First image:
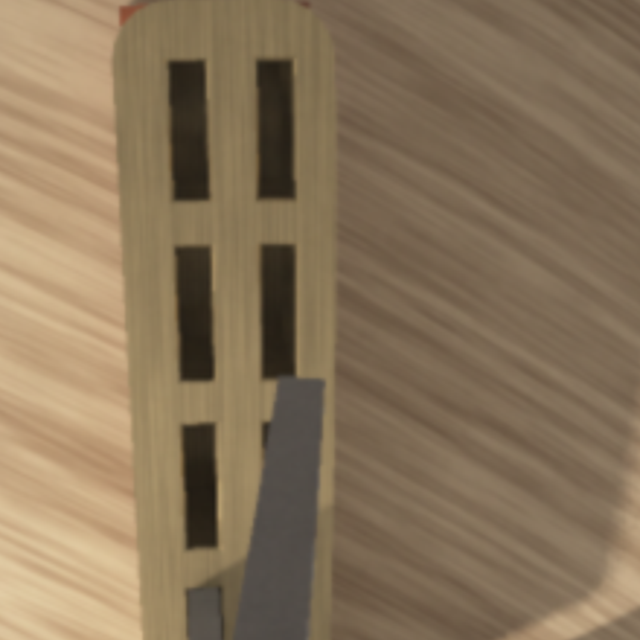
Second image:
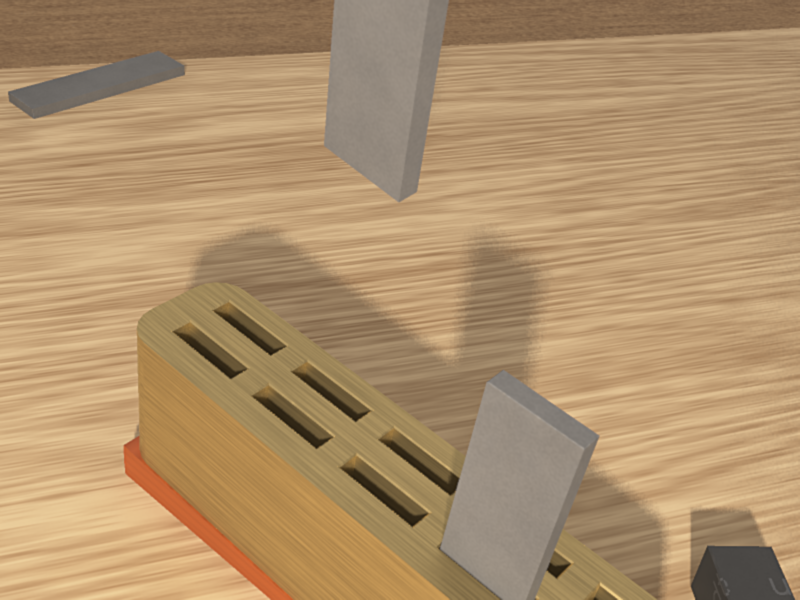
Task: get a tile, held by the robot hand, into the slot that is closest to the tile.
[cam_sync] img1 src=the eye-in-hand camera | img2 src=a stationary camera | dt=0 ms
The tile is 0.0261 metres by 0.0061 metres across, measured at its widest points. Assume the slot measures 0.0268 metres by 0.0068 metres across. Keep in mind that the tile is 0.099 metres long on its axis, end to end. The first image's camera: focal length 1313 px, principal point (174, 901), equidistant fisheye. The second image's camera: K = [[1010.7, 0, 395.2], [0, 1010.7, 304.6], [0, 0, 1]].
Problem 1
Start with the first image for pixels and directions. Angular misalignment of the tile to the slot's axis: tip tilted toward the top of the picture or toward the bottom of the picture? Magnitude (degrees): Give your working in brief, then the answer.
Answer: Tip at (297, 467)
30 mm back along its center line: (286, 566)
If it were straight, that would be at (318, 551)
The difference has a component of 16.5 px toward the bottom of the picture
At about 8.01 px/mm, that's 16.5 / 8.01 = 2.1 mm
Its rear end leans asin(2.1 / 30) = 4° that way, so its tip points toward the top of the picture
Final answer: Up, 4 degrees

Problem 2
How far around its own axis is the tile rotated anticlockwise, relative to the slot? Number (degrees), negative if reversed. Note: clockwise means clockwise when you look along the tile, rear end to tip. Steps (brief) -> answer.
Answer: Across its tip, its midline runs from (274, 466) to (320, 469)
Matched to the slot, that would run from (274, 467) to (320, 468)
So it's rolled about 2° clockwise
Final answer: -2

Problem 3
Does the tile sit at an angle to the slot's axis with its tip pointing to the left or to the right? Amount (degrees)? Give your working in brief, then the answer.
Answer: Tip at (297, 467)
30 mm back along its center line: (286, 566)
If it were straight, that would be at (318, 551)
The difference has a component of 30.7 px to the left
At about 8.72 px/mm, that's 30.7 / 8.72 = 3.5 mm
Its rear end leans asin(3.5 / 30) = 7° that way, so its tip points to the right
Final answer: Right, 7 degrees

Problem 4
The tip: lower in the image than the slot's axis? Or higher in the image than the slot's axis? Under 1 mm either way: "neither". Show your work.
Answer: Tip at (297, 467), slot at (279, 313)
Gap along the axis ≈ 80.0 mm
Pushed straight in, it lands at (264, 335)
Its miss has a component of 22.8 px toward the bottom of the picture
Scale that way ≈ 5.02 px/mm
Offset = 22.8 / 5.02 = 4.5 mm
Final answer: Lower

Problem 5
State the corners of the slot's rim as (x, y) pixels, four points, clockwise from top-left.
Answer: (260, 245), (296, 244), (297, 379), (261, 379)

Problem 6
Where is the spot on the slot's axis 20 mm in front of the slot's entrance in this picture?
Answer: (286, 336)

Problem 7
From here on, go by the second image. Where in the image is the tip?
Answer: (369, 169)

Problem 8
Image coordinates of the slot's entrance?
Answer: (330, 389)

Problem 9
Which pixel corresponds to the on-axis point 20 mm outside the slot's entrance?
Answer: (338, 339)

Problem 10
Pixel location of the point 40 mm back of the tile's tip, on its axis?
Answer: (386, 22)

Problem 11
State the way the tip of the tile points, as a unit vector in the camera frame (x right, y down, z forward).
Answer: [-0.11, 0.67, 0.73]

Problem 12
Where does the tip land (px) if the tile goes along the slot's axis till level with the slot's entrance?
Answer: (334, 402)

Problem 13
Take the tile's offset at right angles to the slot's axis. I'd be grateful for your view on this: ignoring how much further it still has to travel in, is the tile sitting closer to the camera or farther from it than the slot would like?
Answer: closer
